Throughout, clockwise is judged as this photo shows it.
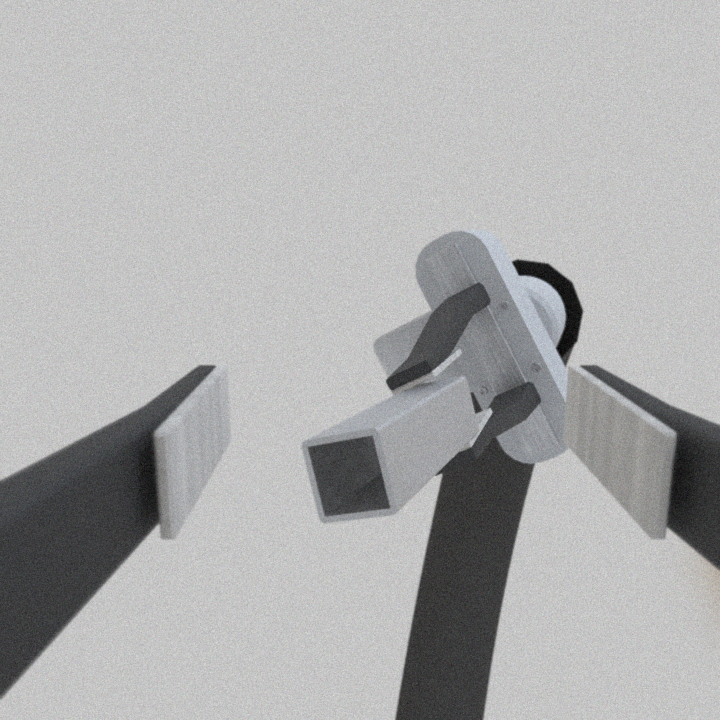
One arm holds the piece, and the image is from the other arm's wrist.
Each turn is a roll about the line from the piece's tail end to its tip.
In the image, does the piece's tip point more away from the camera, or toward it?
Toward
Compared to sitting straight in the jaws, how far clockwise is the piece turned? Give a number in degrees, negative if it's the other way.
12.7
